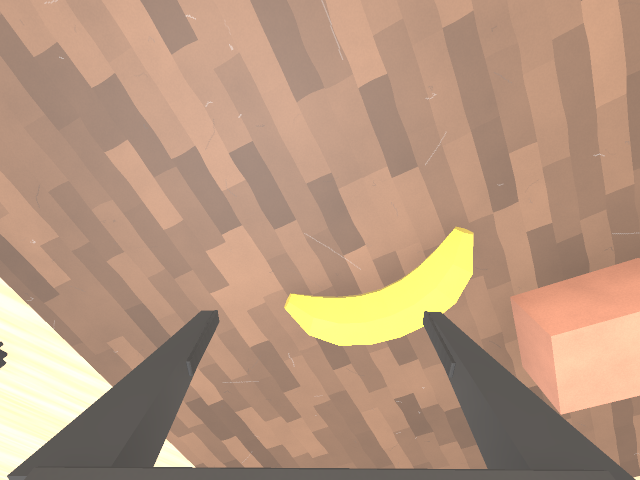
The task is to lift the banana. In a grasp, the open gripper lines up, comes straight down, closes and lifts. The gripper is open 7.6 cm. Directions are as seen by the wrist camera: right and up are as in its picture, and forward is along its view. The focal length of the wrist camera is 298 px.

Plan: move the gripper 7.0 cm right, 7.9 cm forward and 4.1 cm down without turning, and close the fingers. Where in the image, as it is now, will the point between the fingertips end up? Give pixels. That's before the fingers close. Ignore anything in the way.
[429, 348]

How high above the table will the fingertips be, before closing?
1.3 cm

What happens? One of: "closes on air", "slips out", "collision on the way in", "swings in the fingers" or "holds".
closes on air

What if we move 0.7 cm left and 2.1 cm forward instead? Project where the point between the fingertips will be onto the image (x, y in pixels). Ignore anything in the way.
[303, 304]

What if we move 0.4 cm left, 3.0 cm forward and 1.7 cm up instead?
[312, 263]

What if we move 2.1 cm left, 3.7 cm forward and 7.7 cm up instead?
[278, 141]

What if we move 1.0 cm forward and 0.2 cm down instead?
[320, 315]

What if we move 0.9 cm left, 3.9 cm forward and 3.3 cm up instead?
[302, 230]

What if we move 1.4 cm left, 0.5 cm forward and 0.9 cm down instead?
[284, 335]

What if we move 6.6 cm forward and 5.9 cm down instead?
[320, 387]

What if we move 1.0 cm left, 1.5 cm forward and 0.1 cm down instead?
[296, 310]
